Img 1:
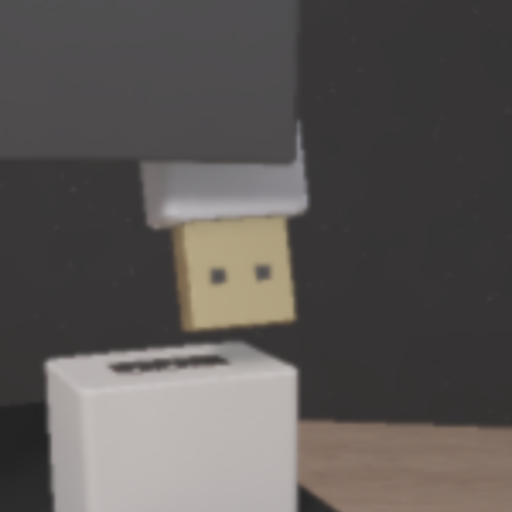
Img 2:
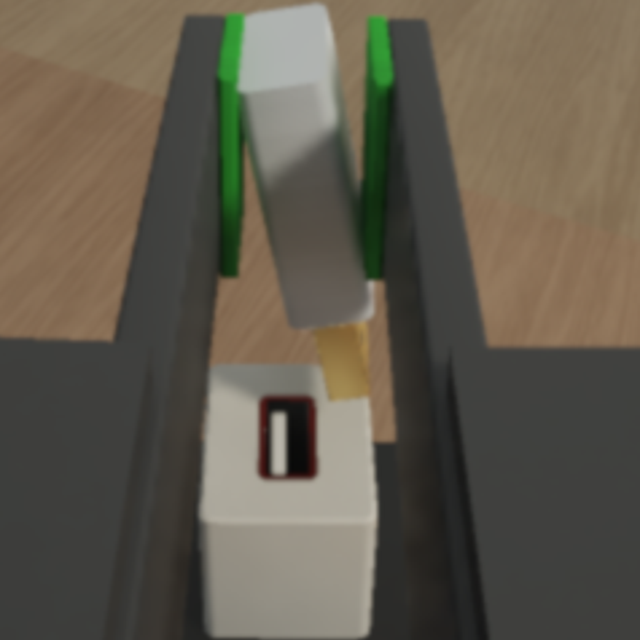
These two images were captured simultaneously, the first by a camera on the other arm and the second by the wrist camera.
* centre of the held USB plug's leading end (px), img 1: (239, 326)
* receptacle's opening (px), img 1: (168, 364)
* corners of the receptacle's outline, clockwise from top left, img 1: (112, 365), (211, 355), (225, 363), (123, 373)
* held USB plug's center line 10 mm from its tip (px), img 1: (229, 237)
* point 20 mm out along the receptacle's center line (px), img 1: (162, 192)
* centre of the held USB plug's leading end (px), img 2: (348, 364)
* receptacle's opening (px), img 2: (287, 436)
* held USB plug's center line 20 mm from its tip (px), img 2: (317, 218)
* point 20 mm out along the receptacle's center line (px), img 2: (289, 289)
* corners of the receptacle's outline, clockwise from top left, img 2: (266, 399), (309, 400), (310, 476), (264, 475)
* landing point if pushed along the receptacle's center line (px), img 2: (347, 399)
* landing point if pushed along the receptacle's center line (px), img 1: (239, 370)
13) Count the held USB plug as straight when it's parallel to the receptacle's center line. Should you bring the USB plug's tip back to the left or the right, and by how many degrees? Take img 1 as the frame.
The left, 4°
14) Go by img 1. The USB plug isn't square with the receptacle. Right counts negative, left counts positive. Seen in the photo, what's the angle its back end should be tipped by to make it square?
-4°
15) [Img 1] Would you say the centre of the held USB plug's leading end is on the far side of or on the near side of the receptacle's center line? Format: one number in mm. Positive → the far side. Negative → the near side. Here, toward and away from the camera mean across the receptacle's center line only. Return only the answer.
-4.1
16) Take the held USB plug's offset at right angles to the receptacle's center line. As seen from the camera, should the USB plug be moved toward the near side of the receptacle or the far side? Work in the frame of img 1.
far
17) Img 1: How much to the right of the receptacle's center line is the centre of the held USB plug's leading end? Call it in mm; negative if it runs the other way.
8.1
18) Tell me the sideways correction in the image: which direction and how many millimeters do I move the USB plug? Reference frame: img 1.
Left, 8.1 mm
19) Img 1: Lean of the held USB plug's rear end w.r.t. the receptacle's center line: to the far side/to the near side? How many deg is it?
10 deg to the far side
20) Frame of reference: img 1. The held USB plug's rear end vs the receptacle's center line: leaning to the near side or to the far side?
far side
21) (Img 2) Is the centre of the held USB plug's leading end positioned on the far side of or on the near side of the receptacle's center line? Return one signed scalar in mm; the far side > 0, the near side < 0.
6.5
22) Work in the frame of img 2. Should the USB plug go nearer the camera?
Yes
